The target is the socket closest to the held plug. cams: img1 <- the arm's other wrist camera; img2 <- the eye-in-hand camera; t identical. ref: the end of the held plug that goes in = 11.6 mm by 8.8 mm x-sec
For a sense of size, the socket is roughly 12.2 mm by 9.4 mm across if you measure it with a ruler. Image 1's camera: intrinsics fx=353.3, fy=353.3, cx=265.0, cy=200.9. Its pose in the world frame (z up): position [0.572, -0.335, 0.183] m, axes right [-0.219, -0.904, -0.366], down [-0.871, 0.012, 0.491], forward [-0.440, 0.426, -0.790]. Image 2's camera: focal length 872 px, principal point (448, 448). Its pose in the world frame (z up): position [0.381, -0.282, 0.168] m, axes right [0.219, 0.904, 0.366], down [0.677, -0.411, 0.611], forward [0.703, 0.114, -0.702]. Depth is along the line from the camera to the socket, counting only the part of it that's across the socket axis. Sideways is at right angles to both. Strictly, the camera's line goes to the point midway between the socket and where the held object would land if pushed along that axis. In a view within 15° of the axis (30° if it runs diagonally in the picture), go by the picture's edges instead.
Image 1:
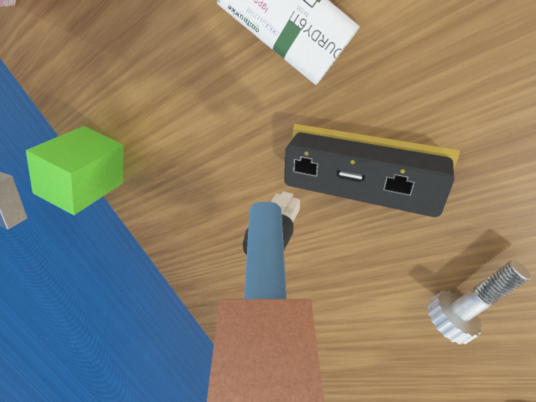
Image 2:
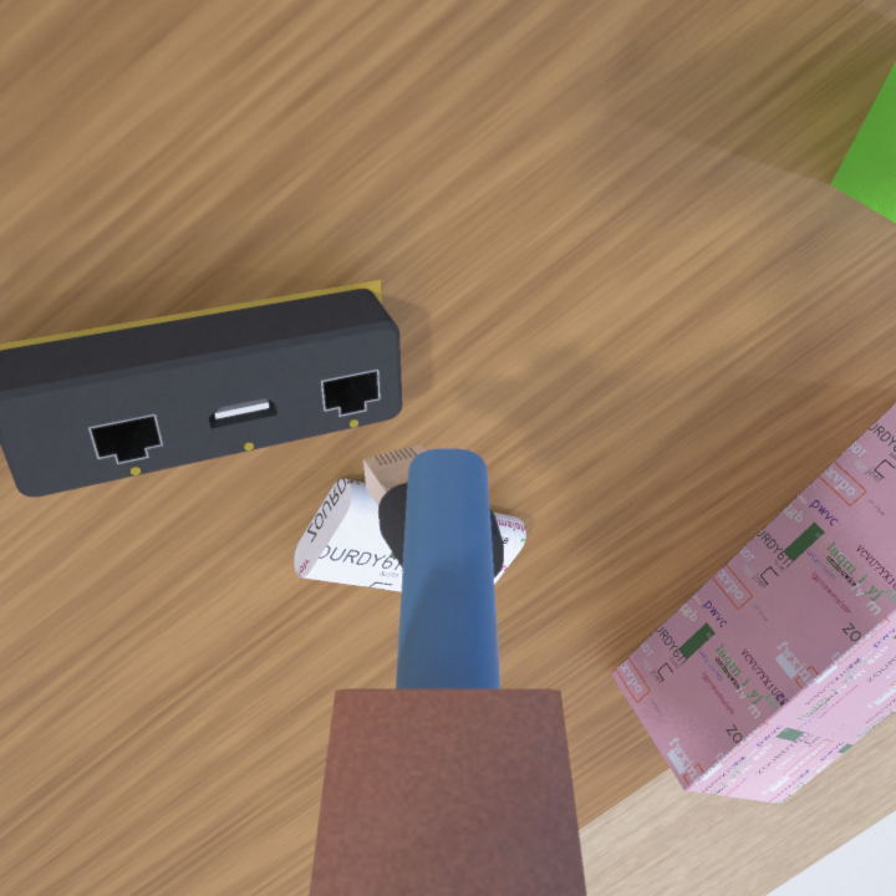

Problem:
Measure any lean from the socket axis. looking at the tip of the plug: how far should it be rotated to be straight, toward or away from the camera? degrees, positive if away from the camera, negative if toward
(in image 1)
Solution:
+6°

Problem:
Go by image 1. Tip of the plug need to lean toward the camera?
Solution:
No

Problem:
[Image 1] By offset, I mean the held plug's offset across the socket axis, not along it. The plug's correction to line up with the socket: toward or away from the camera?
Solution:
Toward

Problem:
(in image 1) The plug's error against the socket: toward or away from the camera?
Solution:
Away

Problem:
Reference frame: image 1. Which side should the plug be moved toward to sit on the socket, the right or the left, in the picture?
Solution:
left
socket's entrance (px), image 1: (305, 167)
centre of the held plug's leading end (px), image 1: (288, 201)
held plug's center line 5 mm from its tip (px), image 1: (284, 207)
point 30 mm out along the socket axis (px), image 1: (287, 198)
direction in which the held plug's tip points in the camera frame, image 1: [0.40, -0.61, 0.68]
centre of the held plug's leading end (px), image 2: (392, 465)
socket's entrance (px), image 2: (351, 390)
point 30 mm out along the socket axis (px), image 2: (395, 468)
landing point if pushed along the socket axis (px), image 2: (348, 386)
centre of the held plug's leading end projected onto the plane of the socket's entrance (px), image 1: (306, 169)

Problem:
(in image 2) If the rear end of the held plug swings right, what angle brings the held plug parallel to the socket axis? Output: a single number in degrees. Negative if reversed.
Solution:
-4

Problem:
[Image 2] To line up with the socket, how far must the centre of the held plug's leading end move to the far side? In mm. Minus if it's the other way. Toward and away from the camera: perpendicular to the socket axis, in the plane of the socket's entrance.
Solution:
1.2

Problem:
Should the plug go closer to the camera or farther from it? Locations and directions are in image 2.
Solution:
Farther
